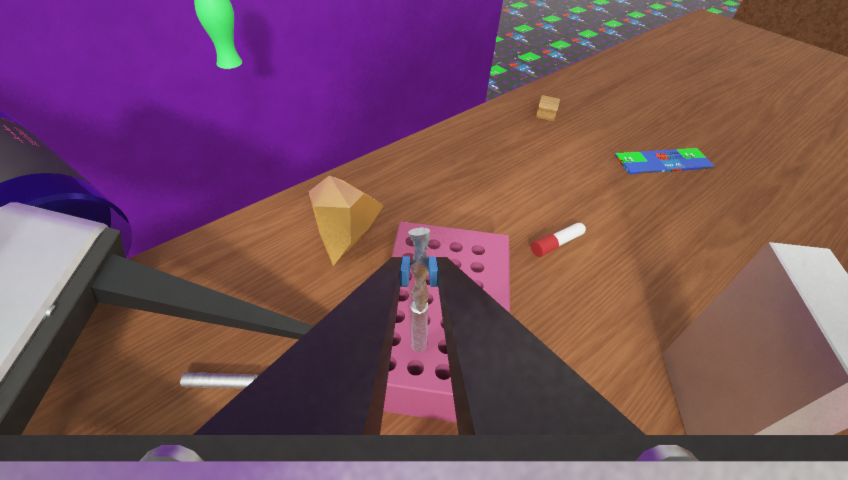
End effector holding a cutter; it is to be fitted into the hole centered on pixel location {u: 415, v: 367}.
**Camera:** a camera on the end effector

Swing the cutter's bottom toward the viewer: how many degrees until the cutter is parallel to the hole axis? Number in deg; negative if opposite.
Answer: +3

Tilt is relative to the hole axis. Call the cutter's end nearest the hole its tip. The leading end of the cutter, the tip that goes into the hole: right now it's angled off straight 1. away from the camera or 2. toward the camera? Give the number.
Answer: 1

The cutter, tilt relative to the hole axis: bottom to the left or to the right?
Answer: right

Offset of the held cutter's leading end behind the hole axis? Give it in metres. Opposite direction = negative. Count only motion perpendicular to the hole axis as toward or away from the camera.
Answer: +0.0088
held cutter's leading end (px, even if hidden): x=419, y=346
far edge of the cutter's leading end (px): x=419, y=340
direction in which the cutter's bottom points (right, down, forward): [0.00, 0.65, 0.76]
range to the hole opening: 18.9 cm
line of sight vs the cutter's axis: 26°
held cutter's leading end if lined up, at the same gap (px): x=415, y=365
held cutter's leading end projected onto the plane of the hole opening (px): x=418, y=348
